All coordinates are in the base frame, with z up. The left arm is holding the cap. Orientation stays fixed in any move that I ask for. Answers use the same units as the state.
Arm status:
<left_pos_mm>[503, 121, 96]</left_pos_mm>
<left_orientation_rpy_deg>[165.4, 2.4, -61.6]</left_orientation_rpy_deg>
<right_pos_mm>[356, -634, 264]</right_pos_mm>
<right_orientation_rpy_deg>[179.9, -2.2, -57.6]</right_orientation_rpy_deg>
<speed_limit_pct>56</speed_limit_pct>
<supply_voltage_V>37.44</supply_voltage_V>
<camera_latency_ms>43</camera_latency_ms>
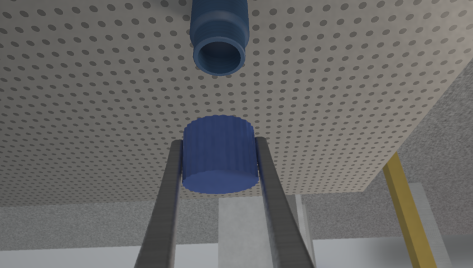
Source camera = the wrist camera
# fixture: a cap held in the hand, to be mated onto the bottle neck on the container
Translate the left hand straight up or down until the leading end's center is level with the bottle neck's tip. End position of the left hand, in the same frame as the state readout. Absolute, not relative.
[503, 121, 50]
